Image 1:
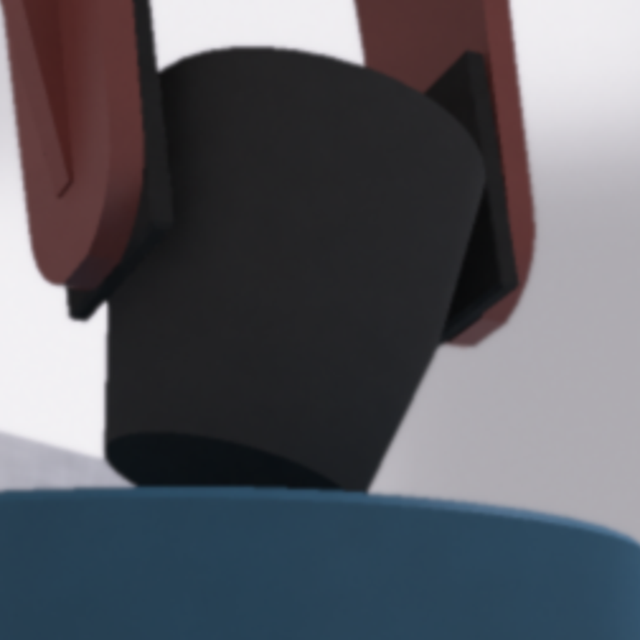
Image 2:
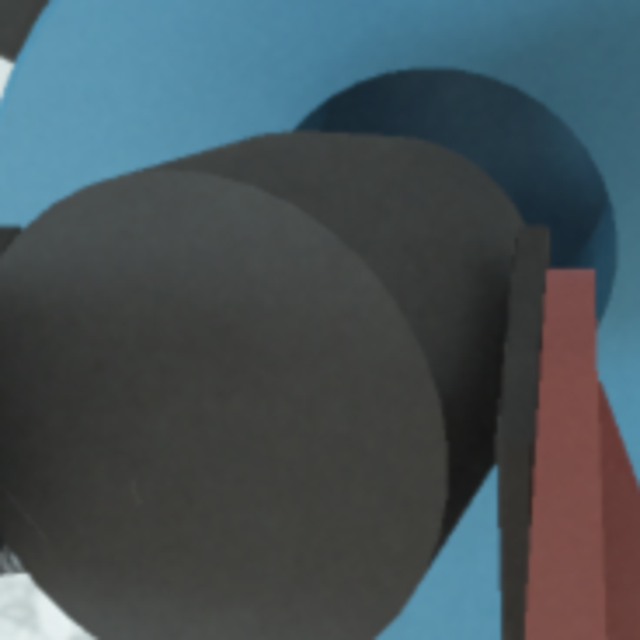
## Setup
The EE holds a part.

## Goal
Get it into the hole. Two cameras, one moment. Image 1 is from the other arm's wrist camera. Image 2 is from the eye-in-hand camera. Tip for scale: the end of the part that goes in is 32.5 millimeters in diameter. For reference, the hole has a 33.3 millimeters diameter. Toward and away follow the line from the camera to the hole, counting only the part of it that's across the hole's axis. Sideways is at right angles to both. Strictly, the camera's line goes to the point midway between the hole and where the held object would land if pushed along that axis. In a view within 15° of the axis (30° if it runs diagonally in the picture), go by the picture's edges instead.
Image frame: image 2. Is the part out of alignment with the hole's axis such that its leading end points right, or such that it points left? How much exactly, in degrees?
right, 14°

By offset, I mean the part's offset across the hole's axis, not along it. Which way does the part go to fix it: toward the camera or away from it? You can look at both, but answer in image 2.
Toward the camera, 1.0 mm.

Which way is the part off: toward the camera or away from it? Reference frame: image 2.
Away from the camera, 1.0 mm.

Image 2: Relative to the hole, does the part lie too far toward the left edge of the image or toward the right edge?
It lies too far toward the left edge.

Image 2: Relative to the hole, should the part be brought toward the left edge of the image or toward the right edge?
It should be brought toward the right edge.

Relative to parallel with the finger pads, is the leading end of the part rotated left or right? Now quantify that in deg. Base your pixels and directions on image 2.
right, 15°
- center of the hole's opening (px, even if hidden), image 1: [213, 565]
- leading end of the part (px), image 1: [230, 484]
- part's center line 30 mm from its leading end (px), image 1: [300, 195]
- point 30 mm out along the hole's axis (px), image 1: [213, 248]
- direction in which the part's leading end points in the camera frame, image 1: [-0.23, 0.96, -0.17]
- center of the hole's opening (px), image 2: [434, 249]
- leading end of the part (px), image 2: [402, 278]
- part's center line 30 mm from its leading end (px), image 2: [231, 406]
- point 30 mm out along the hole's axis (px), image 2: [391, 367]
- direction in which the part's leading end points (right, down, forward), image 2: [0.26, -0.16, 0.95]
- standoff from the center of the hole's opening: 7.8 mm
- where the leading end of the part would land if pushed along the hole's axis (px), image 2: [412, 252]
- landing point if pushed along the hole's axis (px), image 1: [230, 566]
